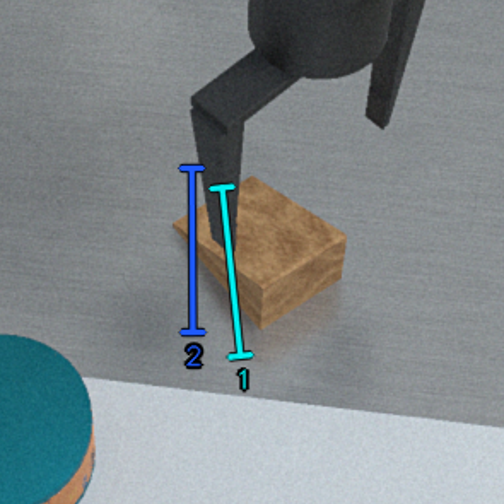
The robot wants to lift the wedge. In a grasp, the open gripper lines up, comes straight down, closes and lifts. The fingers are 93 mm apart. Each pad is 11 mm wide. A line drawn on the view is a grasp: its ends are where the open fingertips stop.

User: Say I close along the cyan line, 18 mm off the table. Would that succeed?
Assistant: No
